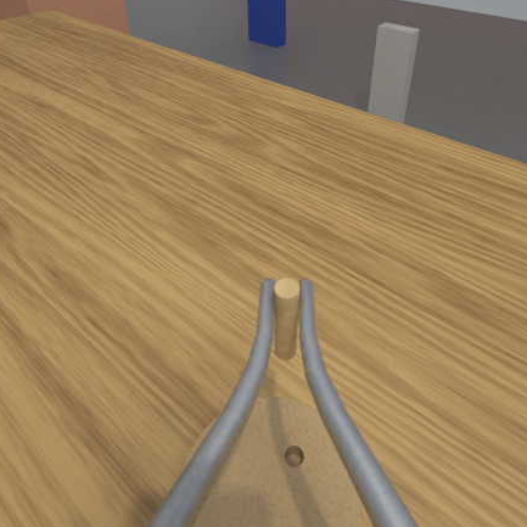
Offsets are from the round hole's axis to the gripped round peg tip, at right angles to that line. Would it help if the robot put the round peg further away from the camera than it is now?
No

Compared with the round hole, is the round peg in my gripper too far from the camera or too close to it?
It's too far from the camera.

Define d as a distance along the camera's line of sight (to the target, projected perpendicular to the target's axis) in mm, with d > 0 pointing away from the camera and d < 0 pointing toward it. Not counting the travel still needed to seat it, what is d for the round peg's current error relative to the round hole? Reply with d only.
7.3

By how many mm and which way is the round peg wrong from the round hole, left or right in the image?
3.8 mm left

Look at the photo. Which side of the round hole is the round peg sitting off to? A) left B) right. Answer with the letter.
A

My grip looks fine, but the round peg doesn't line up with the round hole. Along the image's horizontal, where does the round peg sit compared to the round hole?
To the left of it.

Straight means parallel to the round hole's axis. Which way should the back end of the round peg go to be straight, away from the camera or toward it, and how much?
Away from the camera, 2.0 degrees.

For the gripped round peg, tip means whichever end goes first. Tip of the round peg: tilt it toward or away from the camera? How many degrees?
Toward, 2.0°
